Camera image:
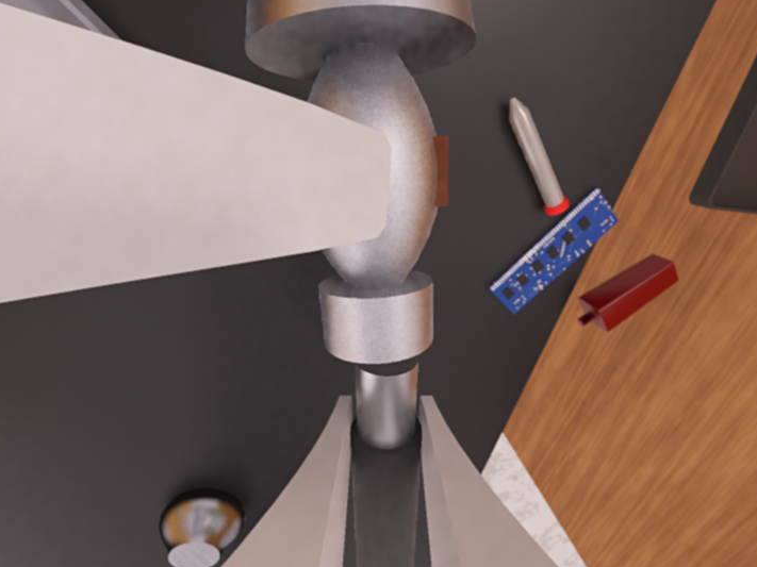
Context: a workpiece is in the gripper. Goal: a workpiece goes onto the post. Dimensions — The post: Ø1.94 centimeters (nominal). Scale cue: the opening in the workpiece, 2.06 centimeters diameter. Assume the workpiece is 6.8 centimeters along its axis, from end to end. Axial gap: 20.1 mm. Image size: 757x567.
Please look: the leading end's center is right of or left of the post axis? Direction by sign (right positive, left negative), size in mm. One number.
-2

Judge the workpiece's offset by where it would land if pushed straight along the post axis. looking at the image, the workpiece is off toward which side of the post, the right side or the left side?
the left side

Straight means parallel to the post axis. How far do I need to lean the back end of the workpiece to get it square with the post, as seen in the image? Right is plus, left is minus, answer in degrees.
3.0°

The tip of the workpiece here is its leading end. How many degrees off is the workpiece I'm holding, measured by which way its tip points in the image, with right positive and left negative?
3.0°

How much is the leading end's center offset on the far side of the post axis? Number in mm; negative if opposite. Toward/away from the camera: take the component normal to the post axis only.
-24

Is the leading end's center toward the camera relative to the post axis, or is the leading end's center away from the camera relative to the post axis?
Toward

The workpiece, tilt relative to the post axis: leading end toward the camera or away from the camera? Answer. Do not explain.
Toward

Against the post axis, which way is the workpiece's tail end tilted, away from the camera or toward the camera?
Away

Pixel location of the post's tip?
(386, 357)

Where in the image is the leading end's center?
(378, 339)

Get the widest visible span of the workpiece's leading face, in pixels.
107

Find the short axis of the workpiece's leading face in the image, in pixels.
44

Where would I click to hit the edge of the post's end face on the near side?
(386, 376)

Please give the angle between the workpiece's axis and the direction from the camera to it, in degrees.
66.0

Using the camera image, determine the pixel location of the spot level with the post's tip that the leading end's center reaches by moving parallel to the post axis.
(379, 409)
